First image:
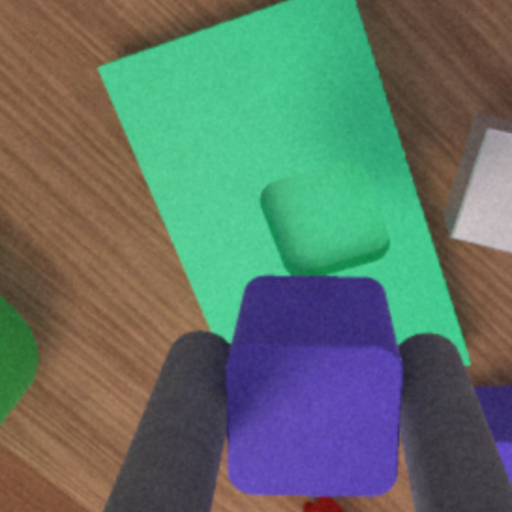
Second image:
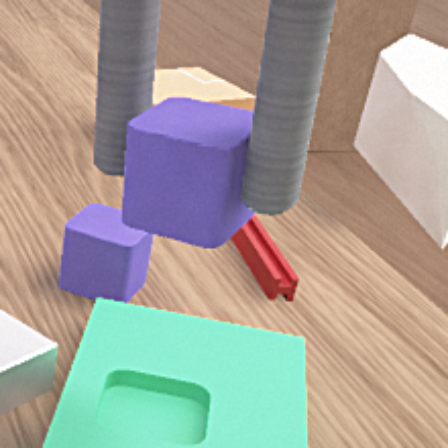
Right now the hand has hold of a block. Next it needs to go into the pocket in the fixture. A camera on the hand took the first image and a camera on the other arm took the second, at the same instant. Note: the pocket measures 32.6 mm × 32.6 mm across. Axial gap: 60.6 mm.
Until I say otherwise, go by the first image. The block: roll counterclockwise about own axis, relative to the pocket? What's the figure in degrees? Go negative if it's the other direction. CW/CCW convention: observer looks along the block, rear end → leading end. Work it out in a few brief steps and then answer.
Across its leading end, its midline runs from (243, 338) to (384, 341)
Matched to the pocket, that would run from (248, 360) to (380, 319)
So it's rolled about 20° clockwise
So: -20
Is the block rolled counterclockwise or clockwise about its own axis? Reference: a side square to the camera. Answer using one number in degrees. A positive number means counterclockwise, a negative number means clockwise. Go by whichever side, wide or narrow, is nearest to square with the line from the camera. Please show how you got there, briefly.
Across its leading end, its midline runs from (243, 338) to (384, 341)
Square to the camera, that would run from (244, 339) to (384, 340)
So it's rolled about 0°
So: 0
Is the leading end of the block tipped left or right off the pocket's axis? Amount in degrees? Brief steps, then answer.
Leading end at (314, 339)
20 mm back along its center line: (313, 402)
If it were straight, that would be at (306, 408)
The difference has a component of 6.6 px right
At about 5.92 px/mm, that's 6.6 / 5.92 = 1.1 mm
Its rear end leans asin(1.1 / 20) = 3° that way, so its leading end points left
So: left, 3°
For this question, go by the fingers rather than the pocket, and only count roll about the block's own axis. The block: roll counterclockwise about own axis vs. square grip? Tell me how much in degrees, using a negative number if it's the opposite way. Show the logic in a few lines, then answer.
Across its leading end, its midline runs from (243, 338) to (384, 341)
Square in the fingers, that would run from (244, 339) to (384, 340)
So it's rolled about 0°
So: 0
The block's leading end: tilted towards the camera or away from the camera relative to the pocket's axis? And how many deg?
away, 4°
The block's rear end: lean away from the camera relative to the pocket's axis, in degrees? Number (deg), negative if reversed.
-4
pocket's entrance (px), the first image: (325, 221)
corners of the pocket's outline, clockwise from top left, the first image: (253, 187), (361, 154), (395, 255), (290, 284)
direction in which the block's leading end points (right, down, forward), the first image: [0.01, -0.22, 0.97]
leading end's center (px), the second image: (188, 217)
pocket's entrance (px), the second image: (154, 405)
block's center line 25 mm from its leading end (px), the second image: (198, 122)
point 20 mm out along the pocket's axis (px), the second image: (165, 349)
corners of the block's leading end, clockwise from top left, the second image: (114, 223), (163, 186), (259, 211), (216, 252)
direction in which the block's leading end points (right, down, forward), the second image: [-0.03, 0.80, 0.60]
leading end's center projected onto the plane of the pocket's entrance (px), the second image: (150, 405)
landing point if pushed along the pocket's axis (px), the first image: (327, 218)
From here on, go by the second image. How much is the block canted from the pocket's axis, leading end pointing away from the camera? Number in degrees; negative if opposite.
2
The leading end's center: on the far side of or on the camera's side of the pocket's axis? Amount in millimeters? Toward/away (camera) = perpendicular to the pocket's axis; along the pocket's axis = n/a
camera's side, 0.7 mm
